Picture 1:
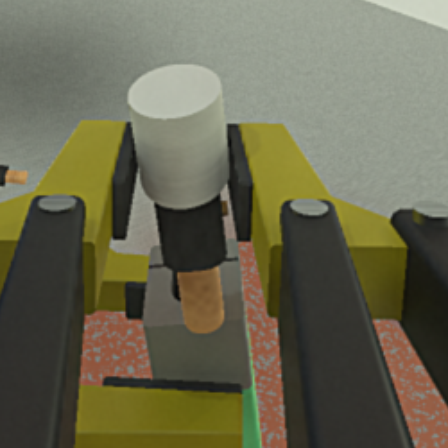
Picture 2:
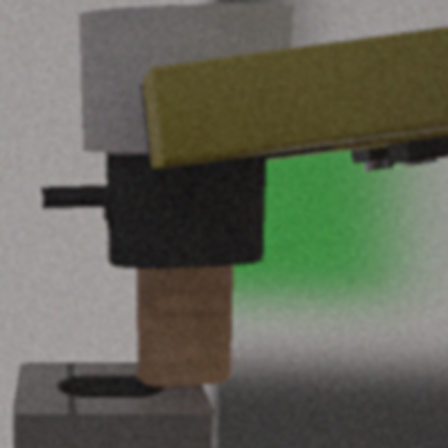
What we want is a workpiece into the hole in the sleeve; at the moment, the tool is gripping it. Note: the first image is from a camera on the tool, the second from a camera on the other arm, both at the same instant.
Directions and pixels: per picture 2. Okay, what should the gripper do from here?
Tilt the workpiece's rear end 2 deg right, pivoting on its tip. Move the workpiece 10 mm left and 3 mm closer to the camera. Then push it straight in.
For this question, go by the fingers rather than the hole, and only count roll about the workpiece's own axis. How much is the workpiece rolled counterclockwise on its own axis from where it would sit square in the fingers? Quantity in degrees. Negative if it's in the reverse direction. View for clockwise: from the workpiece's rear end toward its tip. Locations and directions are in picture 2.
0
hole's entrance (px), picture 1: (193, 279)
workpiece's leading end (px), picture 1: (203, 310)
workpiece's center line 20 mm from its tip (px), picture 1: (191, 219)
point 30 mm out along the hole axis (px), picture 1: (174, 150)
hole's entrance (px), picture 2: (110, 386)
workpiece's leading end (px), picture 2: (184, 376)
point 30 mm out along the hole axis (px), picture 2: (114, 153)
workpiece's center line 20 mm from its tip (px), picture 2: (184, 228)
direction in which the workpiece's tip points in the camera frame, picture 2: [0.03, 0.96, 0.29]
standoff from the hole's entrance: 1 mm
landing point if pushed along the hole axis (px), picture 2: (183, 380)
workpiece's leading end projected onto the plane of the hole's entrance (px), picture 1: (204, 313)
